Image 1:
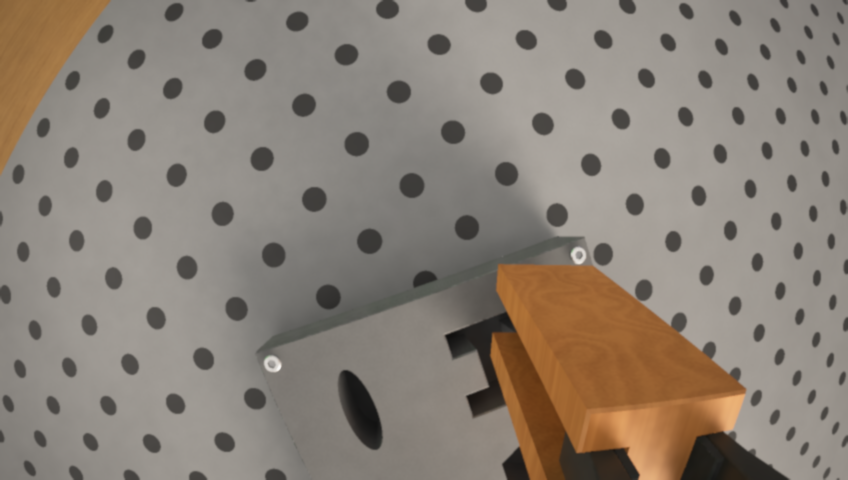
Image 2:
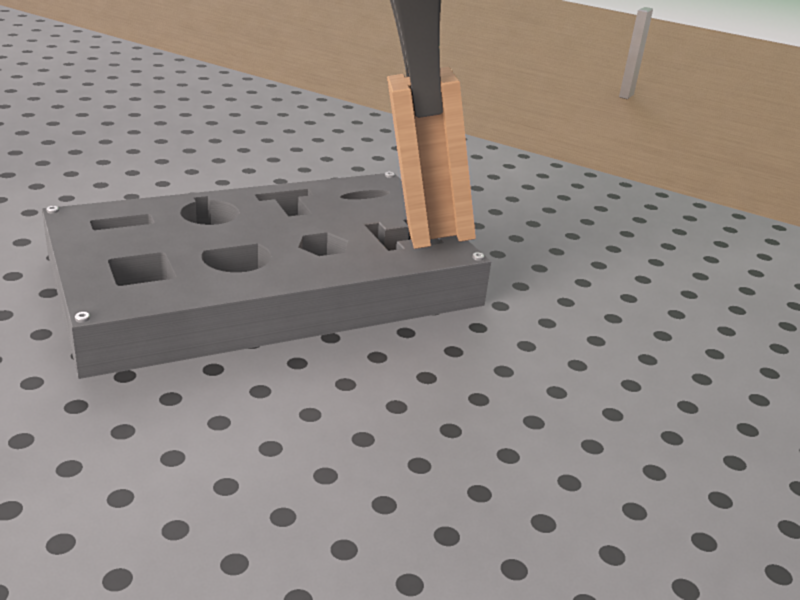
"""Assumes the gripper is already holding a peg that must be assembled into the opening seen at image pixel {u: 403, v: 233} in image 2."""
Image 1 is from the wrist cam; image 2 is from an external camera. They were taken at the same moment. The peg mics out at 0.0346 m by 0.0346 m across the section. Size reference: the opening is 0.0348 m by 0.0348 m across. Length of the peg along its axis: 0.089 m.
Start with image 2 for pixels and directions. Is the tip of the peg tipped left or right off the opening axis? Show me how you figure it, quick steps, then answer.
Tip at [440, 232]
50 mm back along its center line: [430, 148]
If it were straight, that would be at [450, 149]
The difference has a component of 20.0 px left
At about 1.84 px/mm, that's 20.0 / 1.84 = 10.9 mm
Its tail end leans asin(10.9 / 50) = 13° that way, so its tip points right
Answer: right
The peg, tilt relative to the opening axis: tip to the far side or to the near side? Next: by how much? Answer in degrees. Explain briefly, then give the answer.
If it were straight, the peg would be seen about 64° from end-on
It's seen about 66° from end-on
Its tail end leans 66 - 64 = 2° to the far side, so its tip points to the near side
Answer: 2 degrees to the near side
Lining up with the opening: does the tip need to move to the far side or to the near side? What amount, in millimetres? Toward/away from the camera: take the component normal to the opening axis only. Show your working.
Image 2: tip at [440, 232], opening at [403, 233]
Image 1: tip at [541, 311], opening at [503, 360]
Let g be the gap along the axis, d the offset away from image 2's camera, and s the offset to the right in image 2
s ≈ 21.5 mm
In image 2 it looks 2.5 mm out along the axis: 0.9 g + 0.44 d - 0.01 s = 2.5
In image 1 it looks -3.2 mm out along the axis: 0.37 g - 0.74 d - 0.56 s = -3.2
Solving: g = 7.1 mm, d = -8.4 mm
Answer: 8.4 mm to the far side
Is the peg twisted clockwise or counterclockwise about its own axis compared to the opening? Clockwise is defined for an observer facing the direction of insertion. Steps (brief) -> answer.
Across its tip, its midline runs from [412, 237] to [469, 227]
Matched to the opening, that would run from [414, 240] to [466, 224]
So it's rolled about 20° clockwise
Answer: clockwise
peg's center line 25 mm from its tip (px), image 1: [562, 340]
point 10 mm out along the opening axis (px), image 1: [510, 368]
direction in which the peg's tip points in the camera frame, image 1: [-0.01, -0.22, 0.98]
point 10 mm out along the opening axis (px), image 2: [404, 217]
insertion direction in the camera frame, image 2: [-0.08, 0.86, 0.51]
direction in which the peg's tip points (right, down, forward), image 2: [0.13, 0.88, 0.46]
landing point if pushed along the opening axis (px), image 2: [439, 243]
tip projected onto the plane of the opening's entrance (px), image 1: [535, 308]
